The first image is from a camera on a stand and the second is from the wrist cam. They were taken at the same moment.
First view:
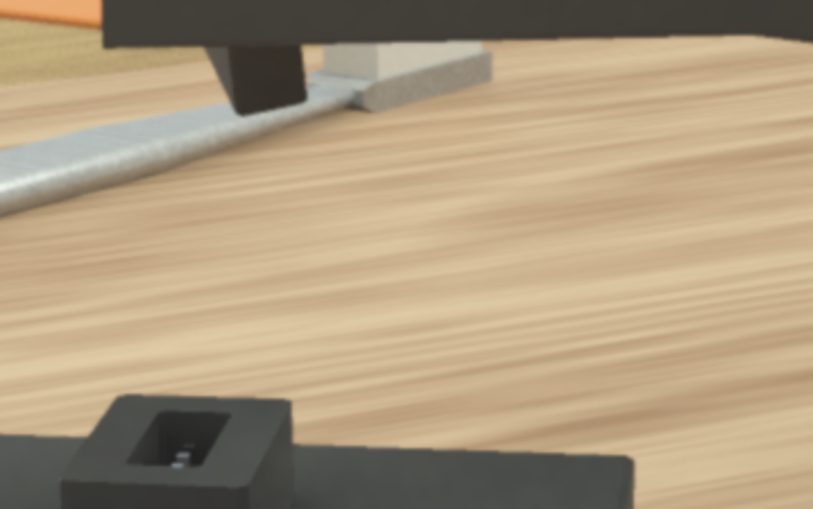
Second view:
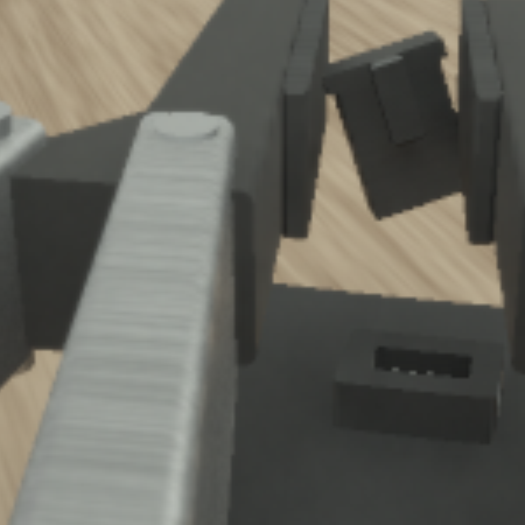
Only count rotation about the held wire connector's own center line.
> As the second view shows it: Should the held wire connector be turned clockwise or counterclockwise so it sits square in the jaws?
Clockwise
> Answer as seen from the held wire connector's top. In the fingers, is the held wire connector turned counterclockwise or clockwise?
Counterclockwise
